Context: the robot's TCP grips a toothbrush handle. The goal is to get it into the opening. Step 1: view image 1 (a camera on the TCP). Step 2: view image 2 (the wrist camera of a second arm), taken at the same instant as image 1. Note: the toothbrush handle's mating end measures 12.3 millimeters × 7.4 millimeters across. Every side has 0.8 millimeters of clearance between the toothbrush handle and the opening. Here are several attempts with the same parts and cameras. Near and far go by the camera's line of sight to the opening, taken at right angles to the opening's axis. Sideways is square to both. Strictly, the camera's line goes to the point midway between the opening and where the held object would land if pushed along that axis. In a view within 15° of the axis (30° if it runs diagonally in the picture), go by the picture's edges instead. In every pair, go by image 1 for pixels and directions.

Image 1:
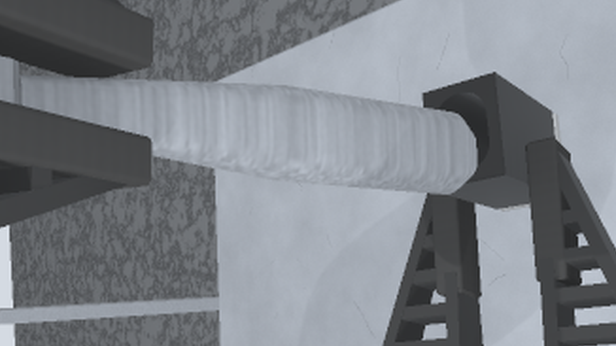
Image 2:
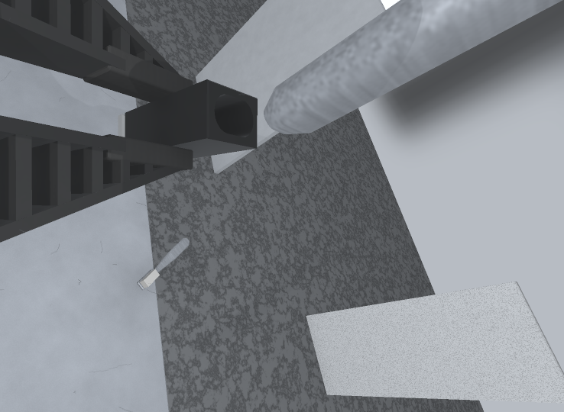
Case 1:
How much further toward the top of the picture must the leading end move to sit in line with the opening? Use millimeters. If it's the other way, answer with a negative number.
3
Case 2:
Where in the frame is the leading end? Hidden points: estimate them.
(464, 155)
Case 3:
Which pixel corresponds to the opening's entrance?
(461, 132)

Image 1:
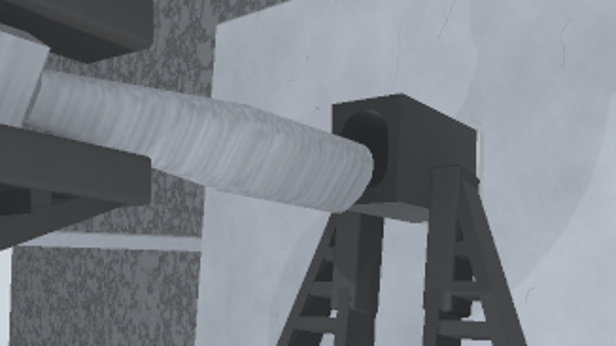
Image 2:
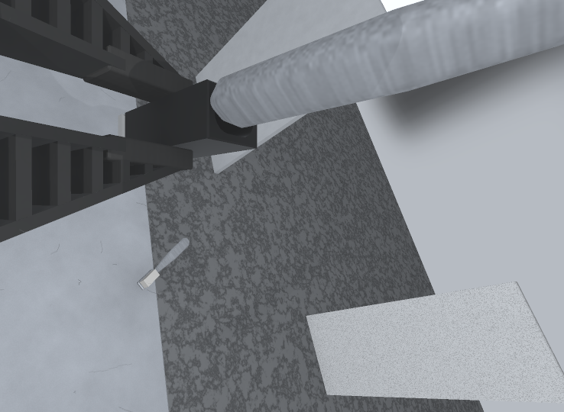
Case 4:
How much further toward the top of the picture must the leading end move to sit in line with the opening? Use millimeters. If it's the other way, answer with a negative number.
5
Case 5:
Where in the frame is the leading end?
(356, 181)
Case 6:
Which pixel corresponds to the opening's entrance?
(363, 151)
